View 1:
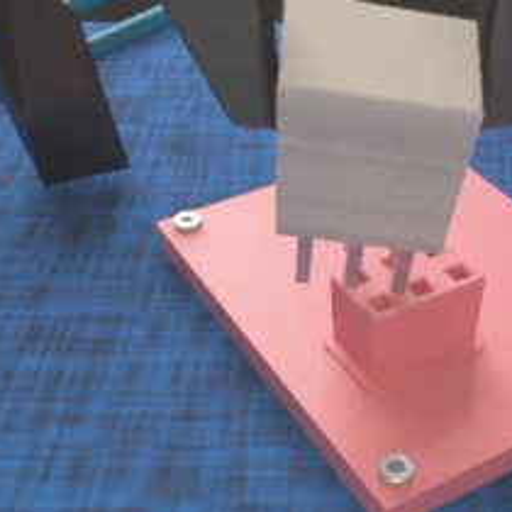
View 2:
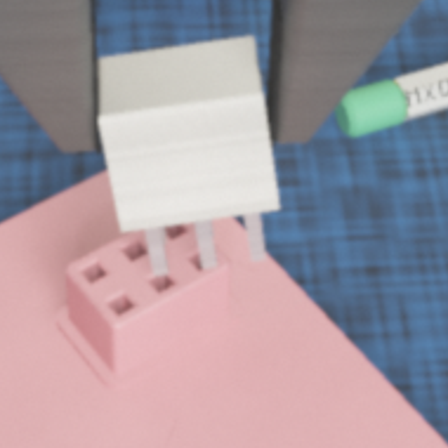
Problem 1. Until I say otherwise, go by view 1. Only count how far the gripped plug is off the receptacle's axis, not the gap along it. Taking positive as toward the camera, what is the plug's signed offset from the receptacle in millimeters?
+1 mm

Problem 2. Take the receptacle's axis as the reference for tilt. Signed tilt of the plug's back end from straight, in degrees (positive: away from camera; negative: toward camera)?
-12.0°

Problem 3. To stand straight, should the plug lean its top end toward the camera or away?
away

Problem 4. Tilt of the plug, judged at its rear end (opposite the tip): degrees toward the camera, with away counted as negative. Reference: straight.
12.0°

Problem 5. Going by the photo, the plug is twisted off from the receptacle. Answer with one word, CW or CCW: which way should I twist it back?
CCW

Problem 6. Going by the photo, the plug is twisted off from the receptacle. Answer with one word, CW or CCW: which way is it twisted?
CW

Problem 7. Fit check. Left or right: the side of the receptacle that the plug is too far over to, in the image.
Left

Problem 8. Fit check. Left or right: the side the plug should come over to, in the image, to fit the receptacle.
Right

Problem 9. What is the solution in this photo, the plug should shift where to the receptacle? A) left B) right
B

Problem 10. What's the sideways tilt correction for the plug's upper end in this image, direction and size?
Left, 8.2°
